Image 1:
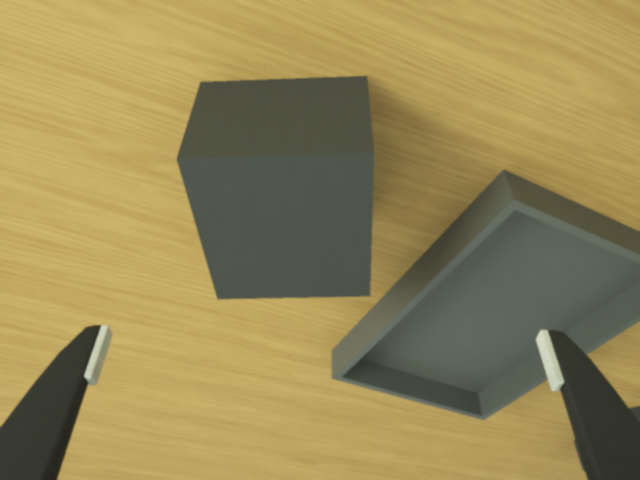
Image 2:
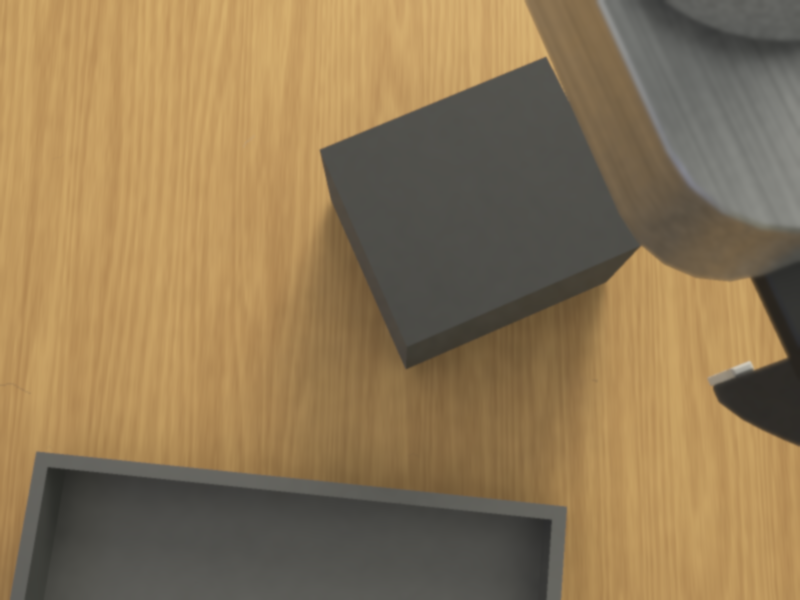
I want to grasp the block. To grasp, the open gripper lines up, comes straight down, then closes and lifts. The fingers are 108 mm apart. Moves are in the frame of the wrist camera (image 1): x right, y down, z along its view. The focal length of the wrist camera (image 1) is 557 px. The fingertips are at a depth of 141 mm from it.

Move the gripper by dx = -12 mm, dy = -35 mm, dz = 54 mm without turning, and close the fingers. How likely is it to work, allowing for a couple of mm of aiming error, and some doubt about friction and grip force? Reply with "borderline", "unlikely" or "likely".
likely

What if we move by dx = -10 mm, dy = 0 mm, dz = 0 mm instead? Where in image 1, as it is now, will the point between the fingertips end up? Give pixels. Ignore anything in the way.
(286, 331)

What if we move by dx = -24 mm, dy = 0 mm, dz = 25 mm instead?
(243, 317)

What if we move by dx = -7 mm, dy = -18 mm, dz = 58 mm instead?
(301, 254)

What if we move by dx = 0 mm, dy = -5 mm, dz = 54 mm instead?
(322, 291)
